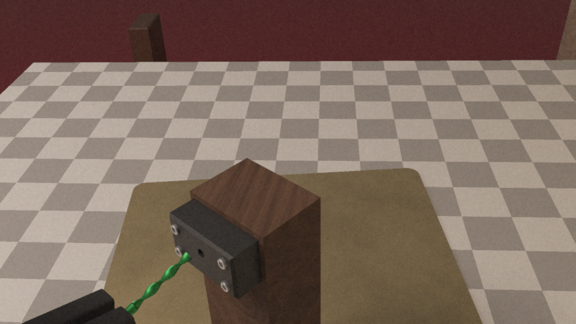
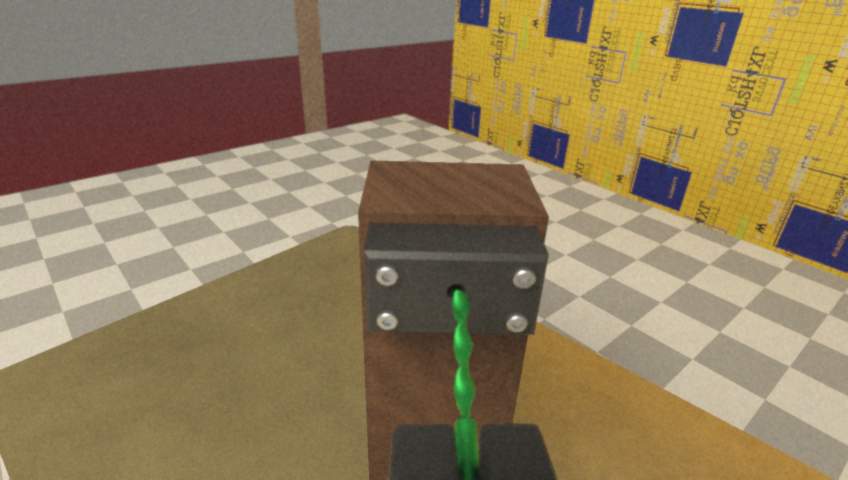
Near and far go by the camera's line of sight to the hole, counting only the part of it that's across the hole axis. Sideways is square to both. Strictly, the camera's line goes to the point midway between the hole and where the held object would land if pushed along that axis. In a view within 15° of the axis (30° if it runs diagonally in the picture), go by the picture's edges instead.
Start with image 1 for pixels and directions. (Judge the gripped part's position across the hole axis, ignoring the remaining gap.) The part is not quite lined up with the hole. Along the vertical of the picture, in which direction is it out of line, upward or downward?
Upward
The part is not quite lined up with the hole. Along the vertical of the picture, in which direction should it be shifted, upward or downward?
Downward
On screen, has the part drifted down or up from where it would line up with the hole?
Up
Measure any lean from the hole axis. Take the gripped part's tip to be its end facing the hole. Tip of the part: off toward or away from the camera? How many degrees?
Toward, 13°
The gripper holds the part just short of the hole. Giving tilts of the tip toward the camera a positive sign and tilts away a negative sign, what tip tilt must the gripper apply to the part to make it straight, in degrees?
-13°
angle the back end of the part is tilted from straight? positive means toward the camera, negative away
-13°
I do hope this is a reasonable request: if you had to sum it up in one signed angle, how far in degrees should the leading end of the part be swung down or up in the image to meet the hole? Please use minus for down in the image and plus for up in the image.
-10°
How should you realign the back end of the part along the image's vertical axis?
Tilt it up
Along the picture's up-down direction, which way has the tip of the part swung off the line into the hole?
Upward
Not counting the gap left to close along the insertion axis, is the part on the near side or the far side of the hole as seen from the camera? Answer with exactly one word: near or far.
near
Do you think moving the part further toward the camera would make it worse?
Yes
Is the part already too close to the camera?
Yes
